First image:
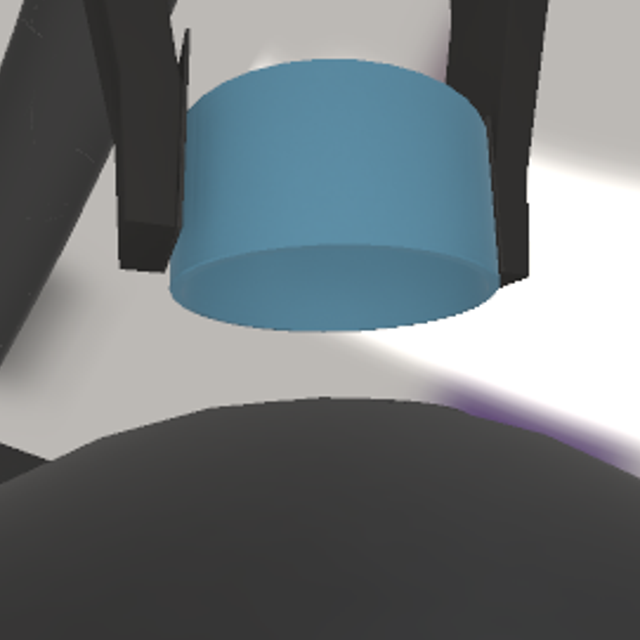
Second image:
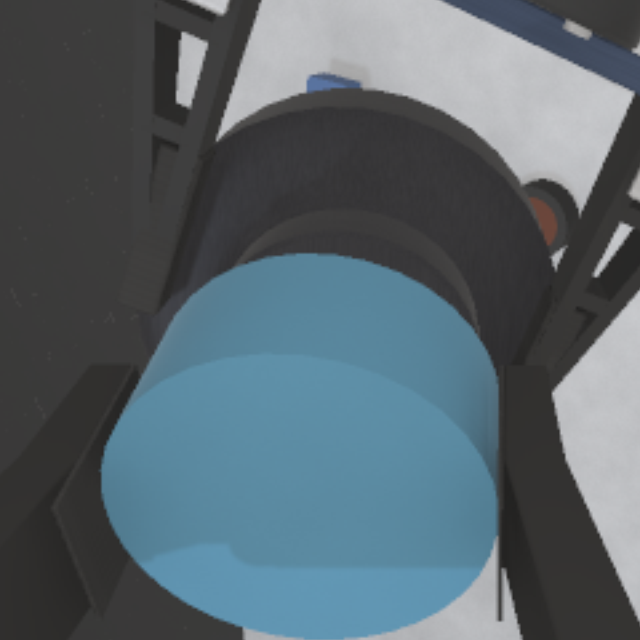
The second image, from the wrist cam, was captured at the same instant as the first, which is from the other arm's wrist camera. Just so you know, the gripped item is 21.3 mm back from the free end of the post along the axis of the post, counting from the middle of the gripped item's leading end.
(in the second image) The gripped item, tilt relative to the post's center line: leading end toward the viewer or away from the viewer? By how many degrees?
12° toward
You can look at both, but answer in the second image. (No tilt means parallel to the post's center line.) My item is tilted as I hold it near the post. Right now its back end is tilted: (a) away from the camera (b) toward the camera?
a
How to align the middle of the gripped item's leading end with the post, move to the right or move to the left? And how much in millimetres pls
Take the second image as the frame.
0.6 mm right
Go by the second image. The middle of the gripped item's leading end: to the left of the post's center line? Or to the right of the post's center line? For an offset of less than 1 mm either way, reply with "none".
none
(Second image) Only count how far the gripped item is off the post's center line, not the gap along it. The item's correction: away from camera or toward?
Away from the camera.
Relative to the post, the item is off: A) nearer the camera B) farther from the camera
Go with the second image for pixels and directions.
A
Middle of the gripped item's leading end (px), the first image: (336, 301)
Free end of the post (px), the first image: (332, 415)
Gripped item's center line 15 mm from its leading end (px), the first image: (334, 224)
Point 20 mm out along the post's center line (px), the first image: (331, 308)
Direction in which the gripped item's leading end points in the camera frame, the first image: [0.03, 0.98, -0.20]
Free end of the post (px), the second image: (343, 366)
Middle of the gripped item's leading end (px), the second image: (331, 402)
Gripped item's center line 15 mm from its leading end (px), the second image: (317, 460)
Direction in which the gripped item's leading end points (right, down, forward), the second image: [-0.01, -0.60, 0.80]
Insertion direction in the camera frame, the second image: [-0.08, -0.44, 0.89]
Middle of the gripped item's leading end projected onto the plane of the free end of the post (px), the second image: (343, 353)
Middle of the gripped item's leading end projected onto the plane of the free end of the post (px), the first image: (337, 417)
